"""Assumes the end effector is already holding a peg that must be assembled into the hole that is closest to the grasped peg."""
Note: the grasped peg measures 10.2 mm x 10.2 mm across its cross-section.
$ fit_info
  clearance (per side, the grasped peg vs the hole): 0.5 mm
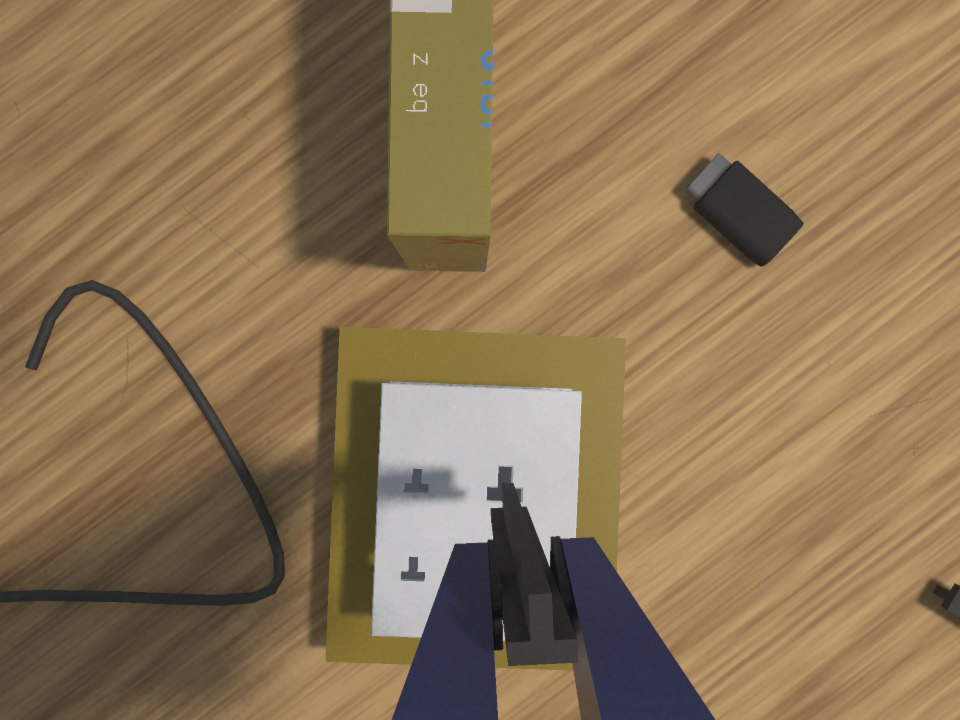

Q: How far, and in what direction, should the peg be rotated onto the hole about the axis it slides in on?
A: 5 degrees clockwise
